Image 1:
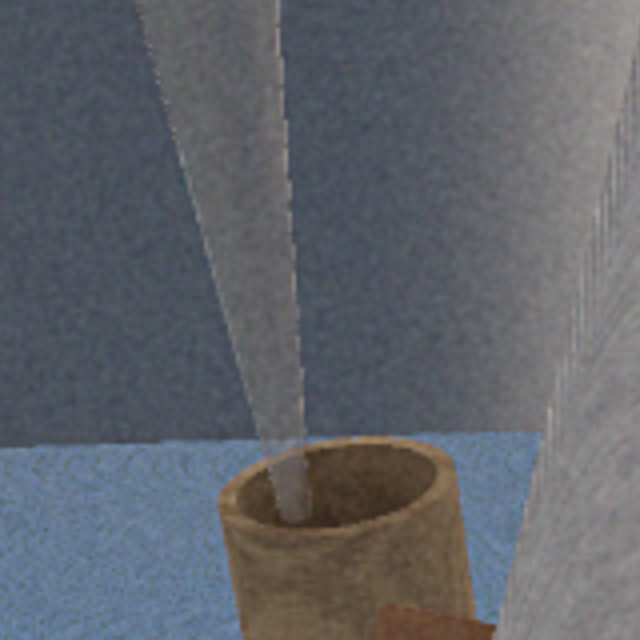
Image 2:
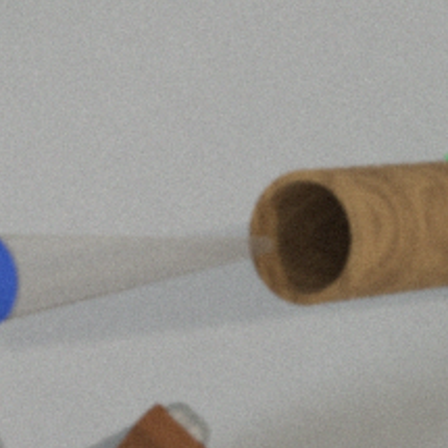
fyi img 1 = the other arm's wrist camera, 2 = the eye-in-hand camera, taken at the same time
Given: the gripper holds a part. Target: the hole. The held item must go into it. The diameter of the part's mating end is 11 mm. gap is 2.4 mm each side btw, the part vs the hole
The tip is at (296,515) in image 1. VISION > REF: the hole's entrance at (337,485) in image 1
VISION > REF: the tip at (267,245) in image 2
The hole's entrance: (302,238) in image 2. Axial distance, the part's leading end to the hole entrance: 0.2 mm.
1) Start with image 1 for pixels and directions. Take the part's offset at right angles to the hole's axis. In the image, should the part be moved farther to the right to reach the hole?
Yes

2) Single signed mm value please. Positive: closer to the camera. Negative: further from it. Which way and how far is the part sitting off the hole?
4.8

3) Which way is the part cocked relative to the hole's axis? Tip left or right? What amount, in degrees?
0 deg

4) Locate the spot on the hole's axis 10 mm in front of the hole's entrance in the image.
(317,366)

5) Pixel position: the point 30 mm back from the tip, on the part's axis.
(231,139)

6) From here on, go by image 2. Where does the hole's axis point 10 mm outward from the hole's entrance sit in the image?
(250,243)

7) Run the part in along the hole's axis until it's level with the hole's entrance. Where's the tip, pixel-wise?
(268,245)

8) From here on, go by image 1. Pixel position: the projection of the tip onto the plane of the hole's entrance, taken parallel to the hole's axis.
(296,517)

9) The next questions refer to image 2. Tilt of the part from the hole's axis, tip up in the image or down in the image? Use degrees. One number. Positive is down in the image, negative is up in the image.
-1

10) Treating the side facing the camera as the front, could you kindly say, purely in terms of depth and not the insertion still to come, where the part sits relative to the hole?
Behind it

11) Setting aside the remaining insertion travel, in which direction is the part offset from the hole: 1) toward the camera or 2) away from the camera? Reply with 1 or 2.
2
